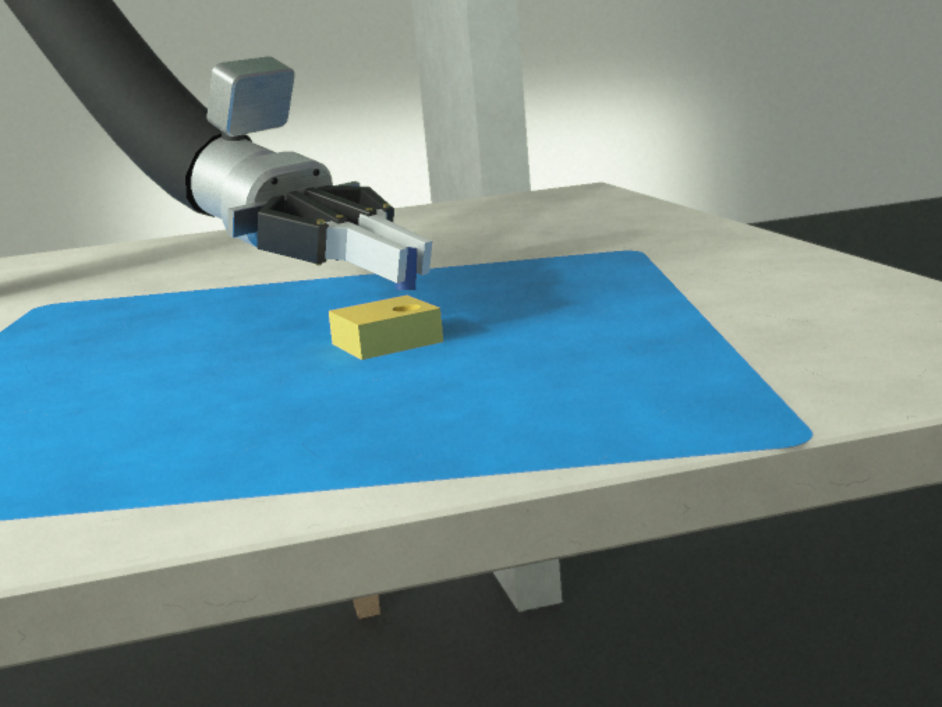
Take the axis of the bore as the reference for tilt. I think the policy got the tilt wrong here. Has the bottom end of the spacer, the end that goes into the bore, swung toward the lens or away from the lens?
toward
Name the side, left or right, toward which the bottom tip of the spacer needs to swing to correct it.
right
